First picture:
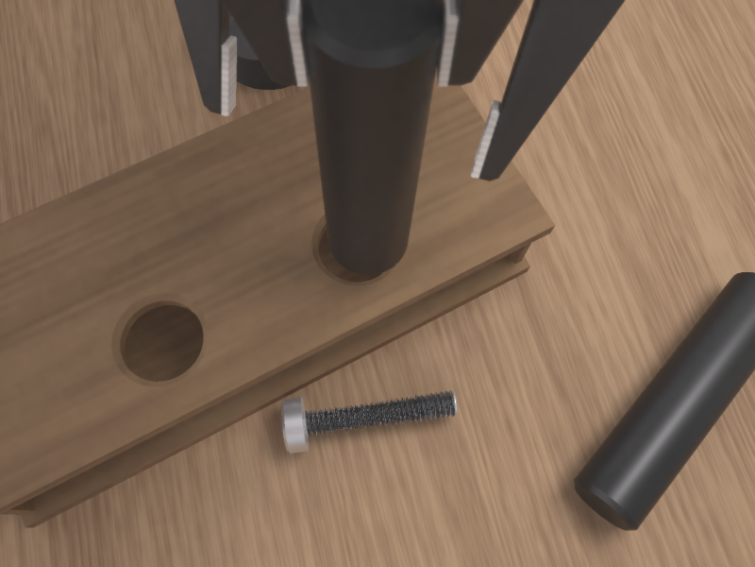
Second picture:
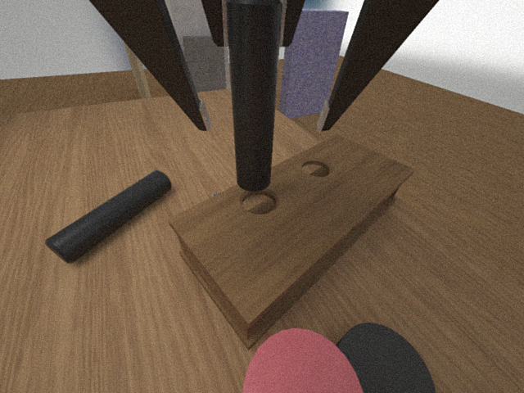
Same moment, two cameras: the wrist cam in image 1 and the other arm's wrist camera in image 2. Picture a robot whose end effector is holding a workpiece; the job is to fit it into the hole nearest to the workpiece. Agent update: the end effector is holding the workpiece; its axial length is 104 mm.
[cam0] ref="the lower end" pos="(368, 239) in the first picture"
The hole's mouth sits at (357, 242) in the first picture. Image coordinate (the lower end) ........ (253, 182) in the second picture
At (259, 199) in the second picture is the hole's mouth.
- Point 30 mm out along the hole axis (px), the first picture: (355, 202)
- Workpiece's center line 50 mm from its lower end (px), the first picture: (369, 159)
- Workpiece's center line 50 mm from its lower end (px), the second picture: (253, 117)
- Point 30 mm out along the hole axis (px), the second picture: (260, 168)
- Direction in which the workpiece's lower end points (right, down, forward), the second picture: [-0.03, 0.74, 0.68]
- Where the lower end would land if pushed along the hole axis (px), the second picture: (253, 196)
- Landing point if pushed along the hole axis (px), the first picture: (368, 256)
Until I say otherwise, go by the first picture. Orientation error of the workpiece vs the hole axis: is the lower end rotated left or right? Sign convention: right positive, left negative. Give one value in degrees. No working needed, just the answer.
-1
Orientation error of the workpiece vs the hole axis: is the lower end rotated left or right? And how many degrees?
Left, 1°
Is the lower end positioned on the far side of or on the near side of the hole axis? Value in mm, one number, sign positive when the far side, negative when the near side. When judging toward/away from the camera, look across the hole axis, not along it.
-5.1
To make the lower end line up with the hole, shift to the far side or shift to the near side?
Far side
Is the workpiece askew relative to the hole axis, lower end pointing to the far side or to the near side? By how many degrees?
0°
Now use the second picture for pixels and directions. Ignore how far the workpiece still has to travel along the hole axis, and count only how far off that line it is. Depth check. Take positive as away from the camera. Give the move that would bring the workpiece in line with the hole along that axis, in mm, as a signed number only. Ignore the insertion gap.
-3.9
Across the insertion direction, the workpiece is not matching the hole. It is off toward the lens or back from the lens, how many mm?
Back from the lens, 3.9 mm.
